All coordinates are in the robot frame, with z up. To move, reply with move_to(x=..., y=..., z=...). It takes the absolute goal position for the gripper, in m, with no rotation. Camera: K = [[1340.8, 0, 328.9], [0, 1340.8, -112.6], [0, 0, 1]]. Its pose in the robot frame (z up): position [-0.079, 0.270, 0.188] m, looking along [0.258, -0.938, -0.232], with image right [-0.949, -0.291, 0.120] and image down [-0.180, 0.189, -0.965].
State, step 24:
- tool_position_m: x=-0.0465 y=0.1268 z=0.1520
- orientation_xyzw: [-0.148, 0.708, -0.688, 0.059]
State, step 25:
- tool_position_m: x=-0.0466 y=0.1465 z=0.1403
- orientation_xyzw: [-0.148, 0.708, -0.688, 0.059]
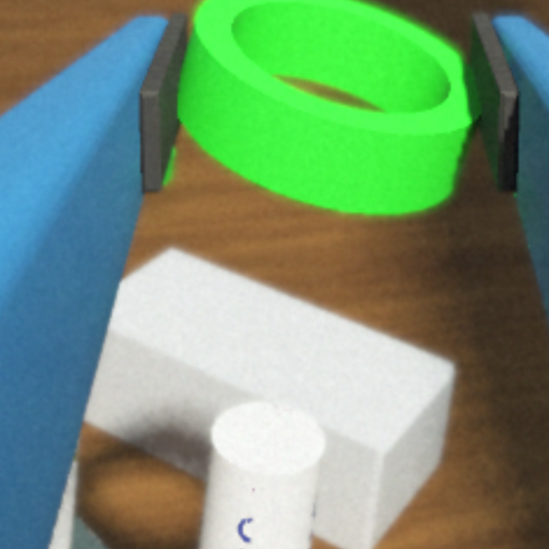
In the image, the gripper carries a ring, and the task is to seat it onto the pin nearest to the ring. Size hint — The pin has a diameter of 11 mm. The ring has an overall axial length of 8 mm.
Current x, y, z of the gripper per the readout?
x=-0.0466 y=0.1465 z=0.1403
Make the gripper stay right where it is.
move_to(x=-0.0466, y=0.1465, z=0.1403)
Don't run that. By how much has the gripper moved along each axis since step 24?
x=-0.0001 y=0.0197 z=-0.0117
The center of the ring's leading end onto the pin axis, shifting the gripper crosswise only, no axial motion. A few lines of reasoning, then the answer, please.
Now at x=-0.0466 y=0.1465 z=0.1403
Move by x=-0.0008 y=0.0069 z=0.0000
x: -0.0466 - 0.0008 = -0.0474
y: 0.1465 + 0.0069 = 0.1534
z: 0.1403 + 0.0000 = 0.1403
Final answer: move_to(x=-0.0474, y=0.1534, z=0.1403)
